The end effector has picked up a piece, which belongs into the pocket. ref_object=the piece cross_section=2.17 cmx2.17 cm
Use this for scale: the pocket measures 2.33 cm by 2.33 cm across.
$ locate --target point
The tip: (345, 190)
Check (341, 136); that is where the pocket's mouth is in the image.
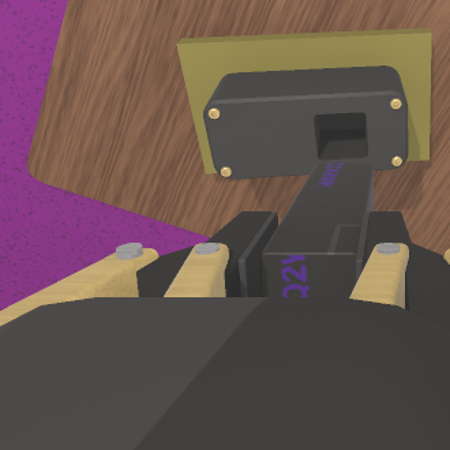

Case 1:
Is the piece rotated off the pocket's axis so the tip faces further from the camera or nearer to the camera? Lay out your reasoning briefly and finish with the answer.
Tip at (345, 190)
50 mm back along its center line: (328, 244)
If it were straight, that would be at (346, 287)
The difference has a component of 38.1 px nearer to the camera
At about 2.69 px/mm, that's 38.1 / 2.69 = 14.2 mm
Its rear end leans asin(14.2 / 50) = 16° that way, so its tip points further from the camera
Final answer: further

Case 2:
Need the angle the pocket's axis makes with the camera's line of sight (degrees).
28

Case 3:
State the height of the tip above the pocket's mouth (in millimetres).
42.3

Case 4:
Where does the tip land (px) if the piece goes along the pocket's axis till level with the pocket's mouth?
(344, 138)

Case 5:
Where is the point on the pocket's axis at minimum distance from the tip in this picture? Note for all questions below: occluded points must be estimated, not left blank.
(341, 189)
